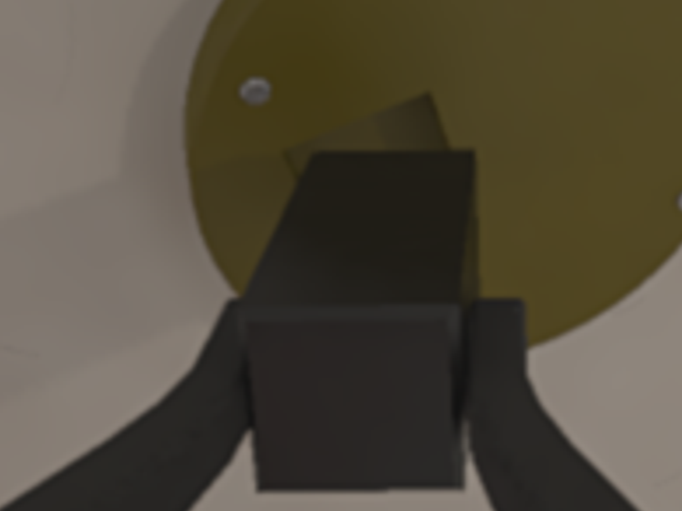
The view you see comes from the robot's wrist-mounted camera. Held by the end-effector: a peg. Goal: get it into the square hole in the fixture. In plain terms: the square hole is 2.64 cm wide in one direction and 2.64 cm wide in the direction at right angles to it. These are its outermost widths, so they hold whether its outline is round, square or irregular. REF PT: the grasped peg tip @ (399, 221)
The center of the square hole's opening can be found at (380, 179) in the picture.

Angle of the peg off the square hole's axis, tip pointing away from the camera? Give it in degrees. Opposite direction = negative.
18
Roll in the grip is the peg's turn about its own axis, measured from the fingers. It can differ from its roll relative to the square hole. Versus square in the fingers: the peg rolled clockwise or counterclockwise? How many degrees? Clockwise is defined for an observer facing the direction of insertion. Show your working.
Across its tip, its midline runs from (326, 222) to (471, 221)
Square in the fingers, that would run from (326, 221) to (471, 221)
So it's rolled about 1° counterclockwise
=> counterclockwise, 1 degree
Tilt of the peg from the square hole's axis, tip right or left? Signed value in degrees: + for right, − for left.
15
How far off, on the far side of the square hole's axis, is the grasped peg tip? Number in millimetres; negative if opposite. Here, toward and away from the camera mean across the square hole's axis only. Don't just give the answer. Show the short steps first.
Tip at (399, 221), square hole at (380, 179)
Gap along the axis ≈ 16.6 mm
Pushed straight in, it lands at (376, 164)
Its miss has a component of 15.2 px closer to the camera
Scale that way ≈ 4.67 px/mm
Offset = 15.2 / 4.67 = 3.3 mm
=> -3.3
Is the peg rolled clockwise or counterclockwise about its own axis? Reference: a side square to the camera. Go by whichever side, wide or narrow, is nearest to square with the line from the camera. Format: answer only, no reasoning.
counterclockwise
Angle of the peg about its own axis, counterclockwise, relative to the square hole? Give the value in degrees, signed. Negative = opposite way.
-16
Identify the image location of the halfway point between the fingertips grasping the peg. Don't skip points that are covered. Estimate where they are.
(378, 318)
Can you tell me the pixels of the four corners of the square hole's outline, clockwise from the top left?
(281, 150), (430, 90), (471, 205), (333, 262)
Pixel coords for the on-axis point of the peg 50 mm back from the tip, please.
(353, 405)
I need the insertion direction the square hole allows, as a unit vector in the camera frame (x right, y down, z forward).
[-0.32, -0.49, 0.81]
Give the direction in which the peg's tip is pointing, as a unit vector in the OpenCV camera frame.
[0.00, -0.31, 0.95]
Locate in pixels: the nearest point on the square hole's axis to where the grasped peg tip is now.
(403, 237)
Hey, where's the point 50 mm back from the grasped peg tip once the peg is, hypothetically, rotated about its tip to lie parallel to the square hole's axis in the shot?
(494, 461)
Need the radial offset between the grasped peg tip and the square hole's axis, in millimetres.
3.2 mm
